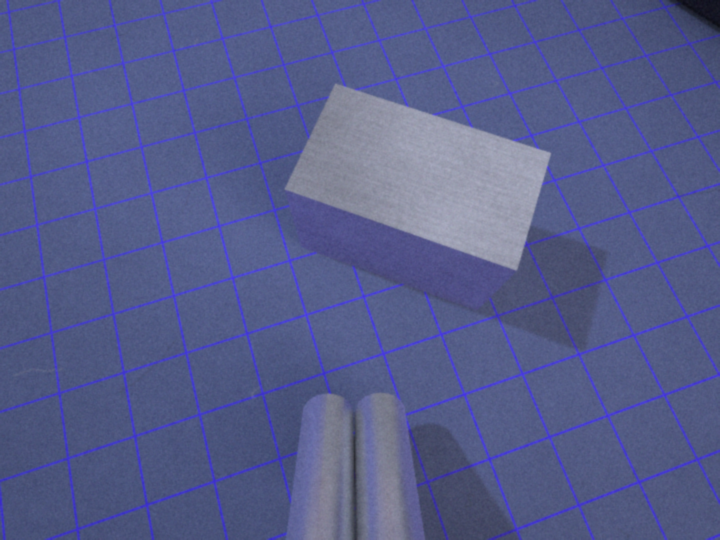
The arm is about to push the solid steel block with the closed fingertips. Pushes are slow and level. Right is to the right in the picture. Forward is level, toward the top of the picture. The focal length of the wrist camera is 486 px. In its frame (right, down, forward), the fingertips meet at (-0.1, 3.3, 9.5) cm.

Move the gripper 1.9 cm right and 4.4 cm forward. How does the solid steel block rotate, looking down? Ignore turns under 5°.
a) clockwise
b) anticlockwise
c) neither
b
